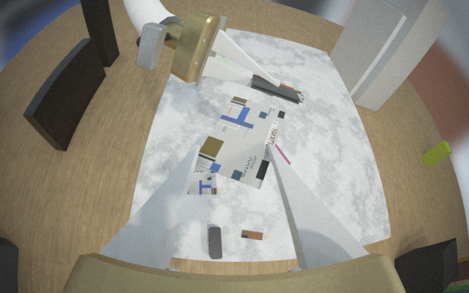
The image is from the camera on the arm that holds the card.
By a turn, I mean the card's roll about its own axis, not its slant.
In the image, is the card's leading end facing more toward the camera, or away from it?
Away
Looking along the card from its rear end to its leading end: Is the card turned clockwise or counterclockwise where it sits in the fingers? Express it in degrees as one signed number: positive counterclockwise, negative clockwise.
-3
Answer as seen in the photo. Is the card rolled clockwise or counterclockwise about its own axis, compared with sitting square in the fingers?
Clockwise
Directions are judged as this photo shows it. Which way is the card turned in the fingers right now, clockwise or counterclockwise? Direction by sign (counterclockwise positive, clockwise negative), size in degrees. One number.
-3
